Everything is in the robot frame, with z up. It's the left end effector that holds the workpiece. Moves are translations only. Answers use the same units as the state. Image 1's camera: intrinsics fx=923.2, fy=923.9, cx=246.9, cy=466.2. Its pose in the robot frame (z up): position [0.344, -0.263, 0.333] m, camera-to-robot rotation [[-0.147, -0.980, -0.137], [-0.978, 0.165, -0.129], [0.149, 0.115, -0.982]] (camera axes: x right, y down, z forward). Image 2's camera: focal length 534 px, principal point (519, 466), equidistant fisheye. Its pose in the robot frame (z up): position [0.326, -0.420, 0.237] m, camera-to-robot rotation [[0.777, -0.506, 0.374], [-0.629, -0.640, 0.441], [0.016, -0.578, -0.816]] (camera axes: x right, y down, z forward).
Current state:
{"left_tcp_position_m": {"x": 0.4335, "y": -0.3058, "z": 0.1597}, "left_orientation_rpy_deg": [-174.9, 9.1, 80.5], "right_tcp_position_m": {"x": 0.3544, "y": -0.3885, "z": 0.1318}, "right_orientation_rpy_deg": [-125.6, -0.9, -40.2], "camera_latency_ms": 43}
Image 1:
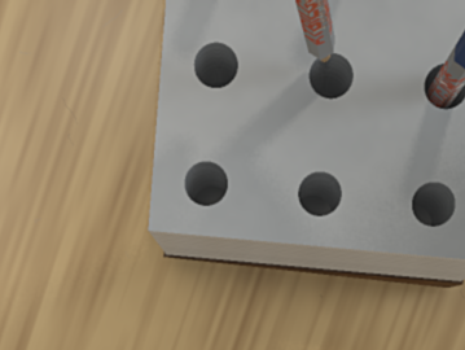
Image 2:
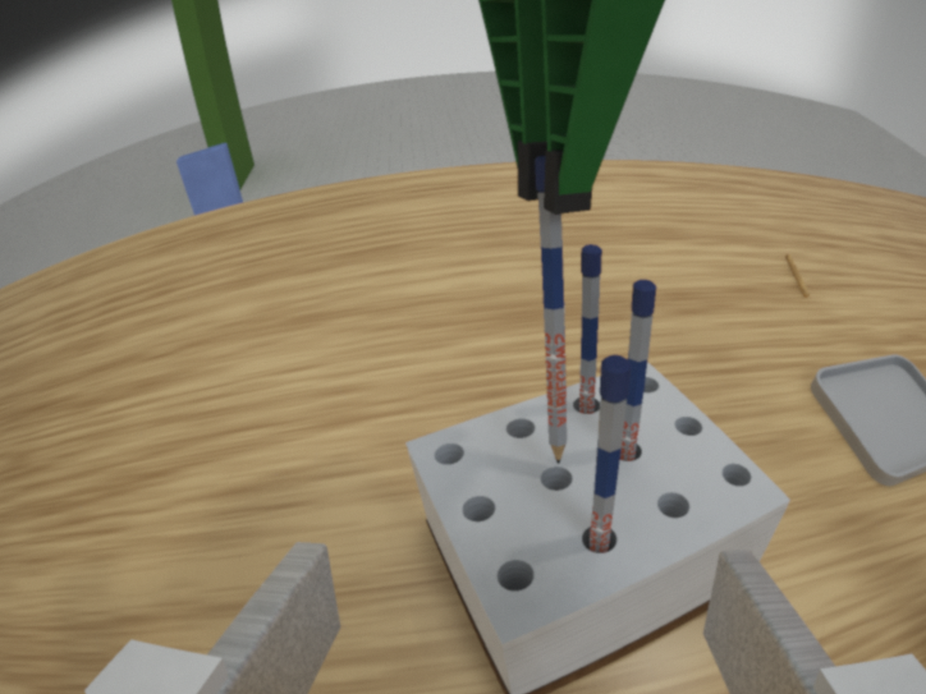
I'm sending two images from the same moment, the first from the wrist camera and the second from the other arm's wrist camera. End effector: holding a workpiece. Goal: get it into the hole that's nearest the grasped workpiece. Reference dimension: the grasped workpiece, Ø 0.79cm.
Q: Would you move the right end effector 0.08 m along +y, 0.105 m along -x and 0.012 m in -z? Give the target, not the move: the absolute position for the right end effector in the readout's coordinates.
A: {"x": 0.2494, "y": -0.3085, "z": 0.1198}
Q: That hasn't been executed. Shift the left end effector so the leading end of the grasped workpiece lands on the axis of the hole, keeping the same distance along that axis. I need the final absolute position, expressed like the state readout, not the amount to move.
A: {"x": 0.4310, "y": -0.3075, "z": 0.1601}
